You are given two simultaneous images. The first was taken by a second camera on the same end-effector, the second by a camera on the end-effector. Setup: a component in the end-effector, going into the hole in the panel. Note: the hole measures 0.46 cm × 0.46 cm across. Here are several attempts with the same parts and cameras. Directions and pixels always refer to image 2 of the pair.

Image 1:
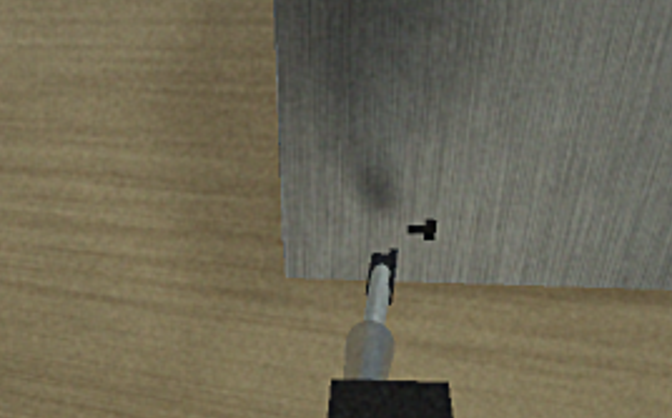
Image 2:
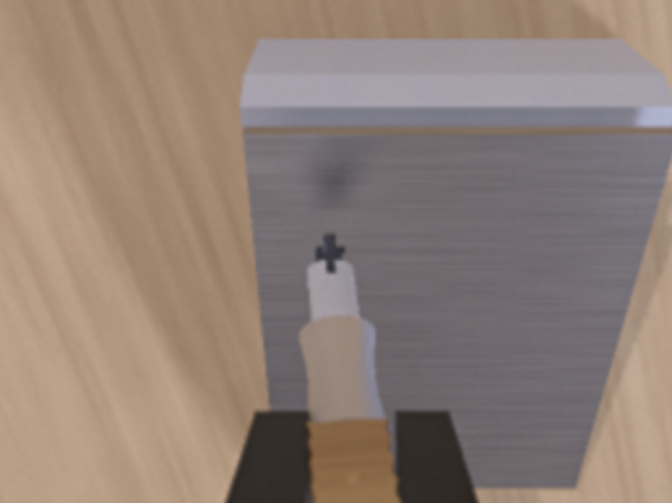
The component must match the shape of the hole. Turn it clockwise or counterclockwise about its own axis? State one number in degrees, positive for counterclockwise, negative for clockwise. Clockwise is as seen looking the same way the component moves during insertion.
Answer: 0
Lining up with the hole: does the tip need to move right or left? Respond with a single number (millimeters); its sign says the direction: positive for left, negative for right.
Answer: 0
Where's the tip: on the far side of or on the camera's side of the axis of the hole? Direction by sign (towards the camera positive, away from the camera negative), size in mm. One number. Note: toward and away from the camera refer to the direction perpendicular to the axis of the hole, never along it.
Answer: 6
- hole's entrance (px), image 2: [330, 244]

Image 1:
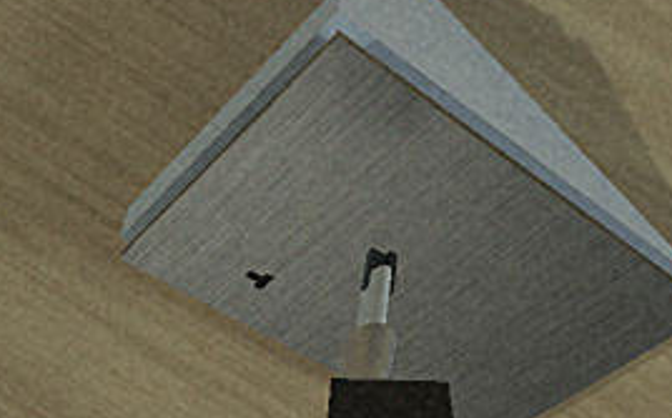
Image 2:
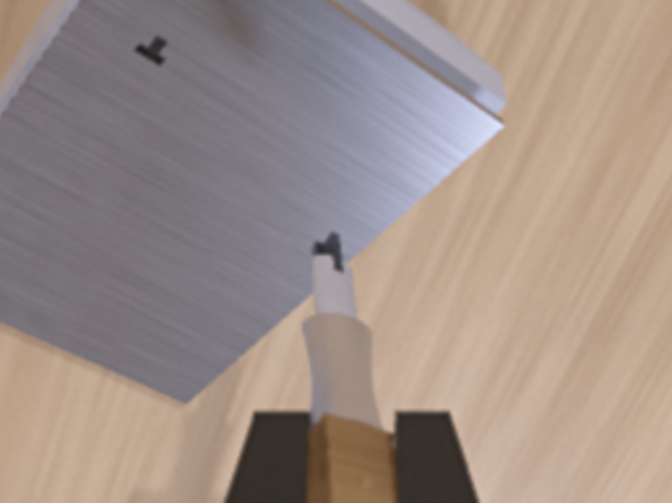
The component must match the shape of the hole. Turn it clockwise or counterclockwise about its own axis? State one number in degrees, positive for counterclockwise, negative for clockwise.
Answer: -10
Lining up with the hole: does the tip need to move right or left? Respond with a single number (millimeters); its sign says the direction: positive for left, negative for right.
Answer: 29
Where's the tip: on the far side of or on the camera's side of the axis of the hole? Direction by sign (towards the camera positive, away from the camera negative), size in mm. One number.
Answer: -17
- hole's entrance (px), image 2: [154, 48]

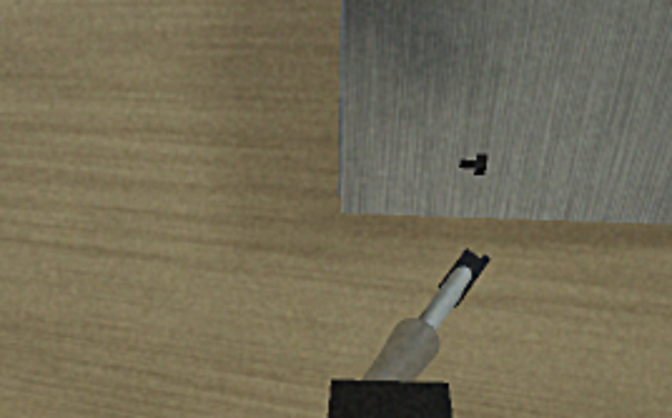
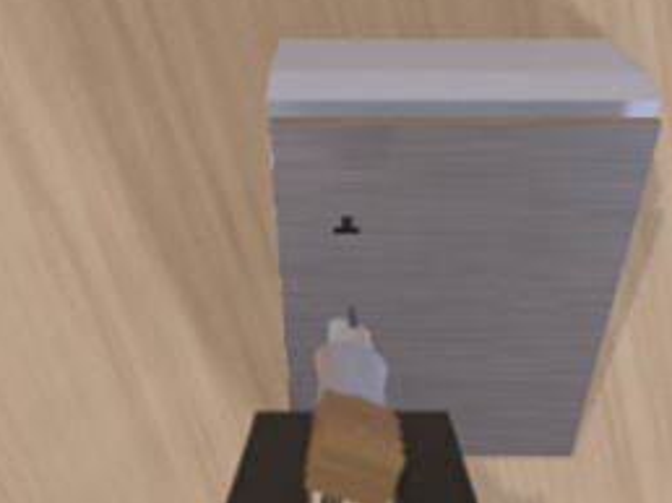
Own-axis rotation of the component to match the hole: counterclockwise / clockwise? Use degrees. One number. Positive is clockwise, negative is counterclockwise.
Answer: -19
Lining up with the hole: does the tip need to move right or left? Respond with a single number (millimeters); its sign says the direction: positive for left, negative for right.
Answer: 0
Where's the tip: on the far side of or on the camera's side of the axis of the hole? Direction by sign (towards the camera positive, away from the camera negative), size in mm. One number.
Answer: 1
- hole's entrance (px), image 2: [346, 225]

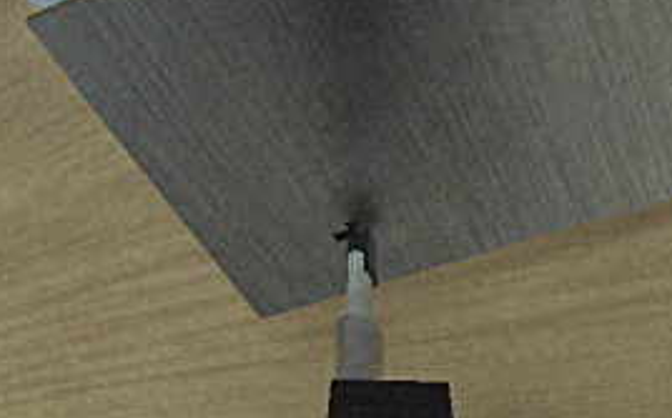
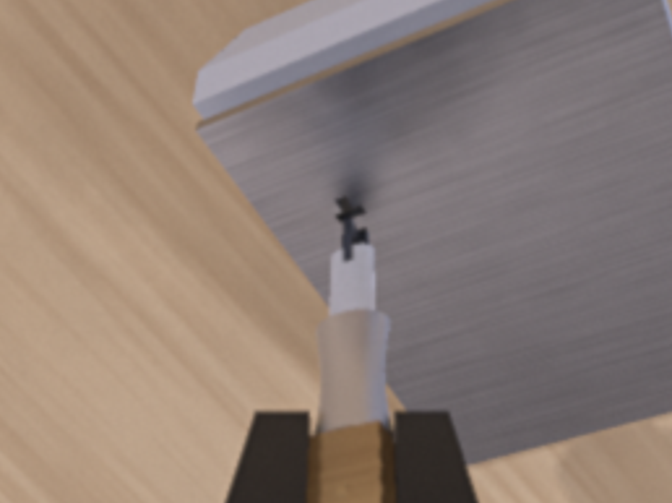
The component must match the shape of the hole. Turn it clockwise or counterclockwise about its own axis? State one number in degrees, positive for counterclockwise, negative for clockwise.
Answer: 4
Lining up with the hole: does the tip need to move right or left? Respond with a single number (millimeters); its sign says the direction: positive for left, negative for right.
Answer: 1
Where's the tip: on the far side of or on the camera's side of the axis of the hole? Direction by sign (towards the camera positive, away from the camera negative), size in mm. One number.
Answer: -2
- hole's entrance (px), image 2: [346, 208]

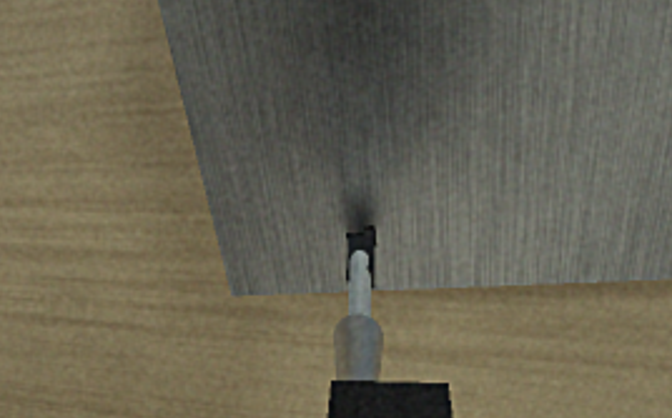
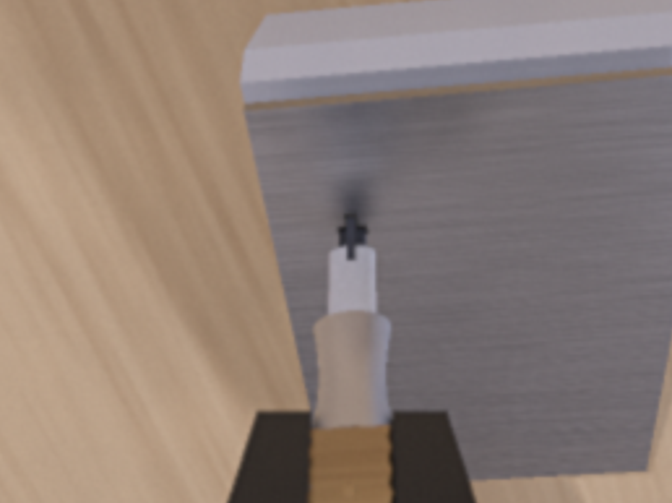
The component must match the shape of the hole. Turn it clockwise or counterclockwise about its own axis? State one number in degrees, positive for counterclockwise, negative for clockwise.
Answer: 0
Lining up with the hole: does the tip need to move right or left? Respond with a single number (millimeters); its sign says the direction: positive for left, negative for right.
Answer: 0
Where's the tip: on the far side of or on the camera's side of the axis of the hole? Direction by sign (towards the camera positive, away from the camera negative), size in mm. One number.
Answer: 0
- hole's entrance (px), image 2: [351, 224]

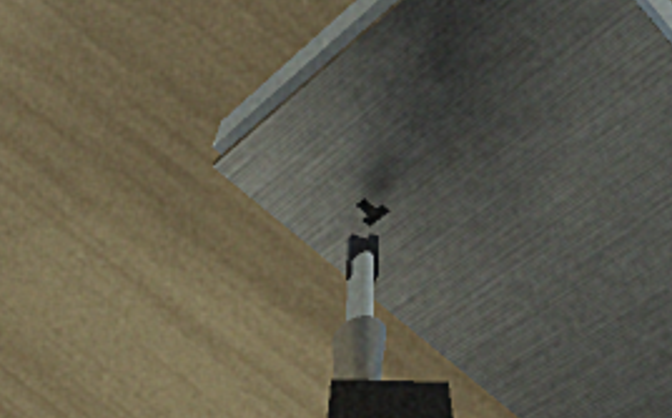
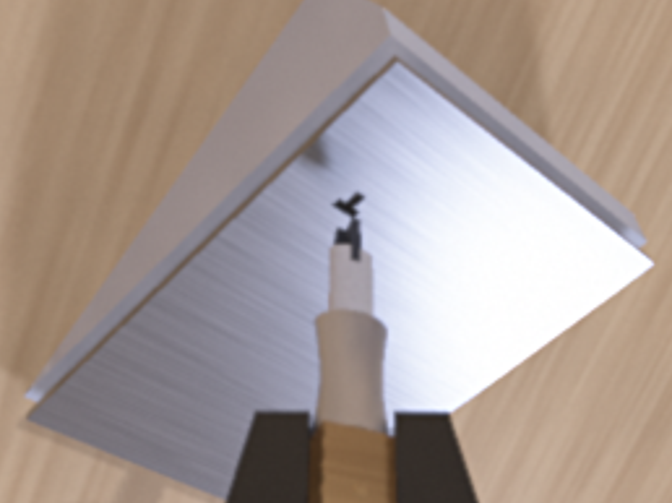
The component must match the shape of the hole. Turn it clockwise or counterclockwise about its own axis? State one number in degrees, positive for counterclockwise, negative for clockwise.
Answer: -23
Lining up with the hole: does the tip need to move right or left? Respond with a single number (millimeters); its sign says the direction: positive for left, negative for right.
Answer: -1
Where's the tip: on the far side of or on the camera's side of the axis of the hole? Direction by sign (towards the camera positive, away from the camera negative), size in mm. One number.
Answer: 1
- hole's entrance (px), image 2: [351, 203]
